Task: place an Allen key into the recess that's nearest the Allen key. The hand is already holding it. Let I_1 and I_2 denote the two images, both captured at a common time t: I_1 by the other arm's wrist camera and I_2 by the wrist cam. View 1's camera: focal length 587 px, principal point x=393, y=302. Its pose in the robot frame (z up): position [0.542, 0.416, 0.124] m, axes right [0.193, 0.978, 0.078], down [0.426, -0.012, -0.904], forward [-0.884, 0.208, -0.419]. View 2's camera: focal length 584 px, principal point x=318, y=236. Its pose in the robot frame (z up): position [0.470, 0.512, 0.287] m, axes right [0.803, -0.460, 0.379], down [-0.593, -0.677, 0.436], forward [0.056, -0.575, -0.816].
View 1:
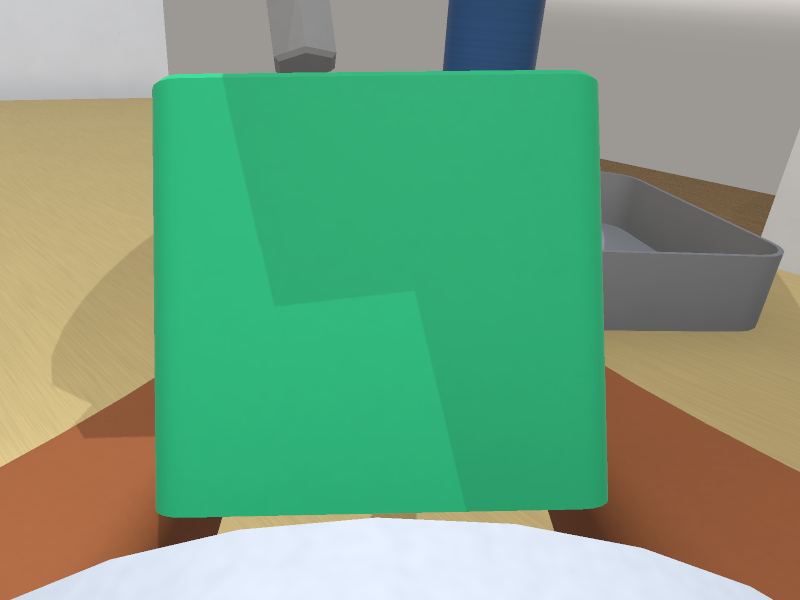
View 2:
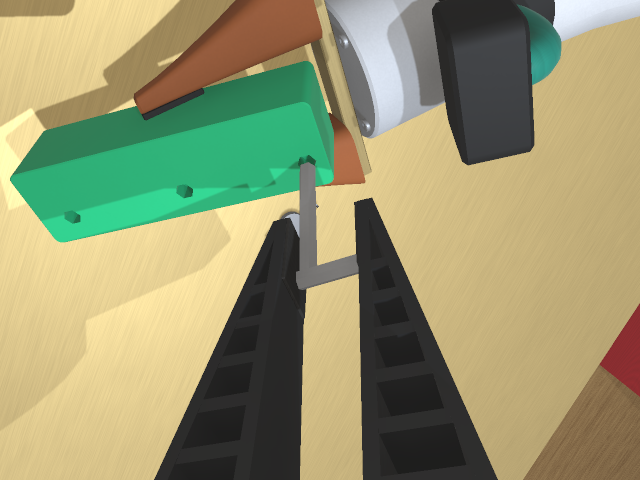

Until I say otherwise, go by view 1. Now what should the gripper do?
Swing the Allen key's back end 7° to the right, pivoting on its leading end. Roll it 8° clockwise, as seen from its back end. Then slide it straight in.
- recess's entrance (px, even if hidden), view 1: x=307, y=106
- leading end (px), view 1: x=305, y=66
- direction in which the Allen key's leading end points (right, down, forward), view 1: [0.13, 0.99, -0.01]
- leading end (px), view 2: x=307, y=168
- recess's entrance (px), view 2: x=306, y=162
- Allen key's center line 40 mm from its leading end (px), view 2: x=308, y=261
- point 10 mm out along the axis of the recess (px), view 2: x=305, y=180
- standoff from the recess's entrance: 3.1 mm
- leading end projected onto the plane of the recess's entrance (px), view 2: x=307, y=162
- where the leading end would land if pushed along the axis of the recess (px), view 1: x=306, y=105
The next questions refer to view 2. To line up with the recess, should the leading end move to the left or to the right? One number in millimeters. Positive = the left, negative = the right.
0.3
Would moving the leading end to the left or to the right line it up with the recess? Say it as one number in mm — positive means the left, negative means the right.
0.3
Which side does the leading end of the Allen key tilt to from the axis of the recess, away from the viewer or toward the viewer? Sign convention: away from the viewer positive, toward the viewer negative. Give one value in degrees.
-6
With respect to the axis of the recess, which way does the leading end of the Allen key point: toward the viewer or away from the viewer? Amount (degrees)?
toward, 6°
